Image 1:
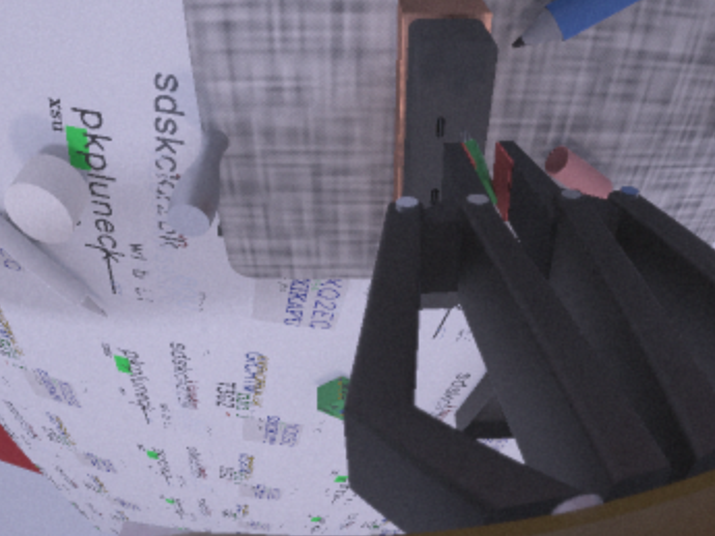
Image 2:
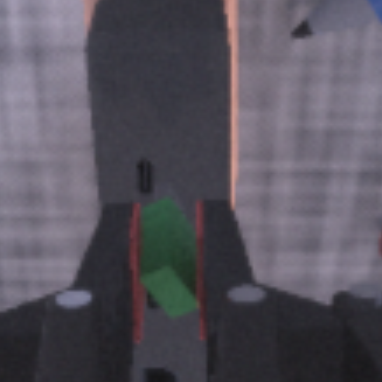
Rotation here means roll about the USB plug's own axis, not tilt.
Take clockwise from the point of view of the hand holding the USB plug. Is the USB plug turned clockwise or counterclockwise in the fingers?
counterclockwise
